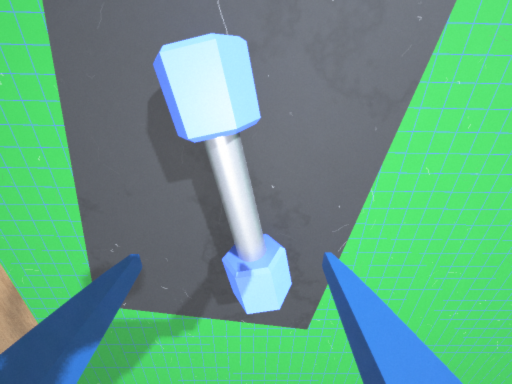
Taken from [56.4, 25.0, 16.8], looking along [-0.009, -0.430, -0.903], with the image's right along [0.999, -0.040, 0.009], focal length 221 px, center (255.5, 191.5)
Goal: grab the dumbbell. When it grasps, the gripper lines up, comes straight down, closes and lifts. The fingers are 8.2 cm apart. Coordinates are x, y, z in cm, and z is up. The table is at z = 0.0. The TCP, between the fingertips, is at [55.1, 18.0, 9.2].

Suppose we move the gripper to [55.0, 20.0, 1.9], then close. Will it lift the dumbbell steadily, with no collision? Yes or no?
No

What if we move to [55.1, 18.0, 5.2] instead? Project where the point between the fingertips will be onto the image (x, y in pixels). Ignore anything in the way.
[237, 214]

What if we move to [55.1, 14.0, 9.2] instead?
[238, 318]
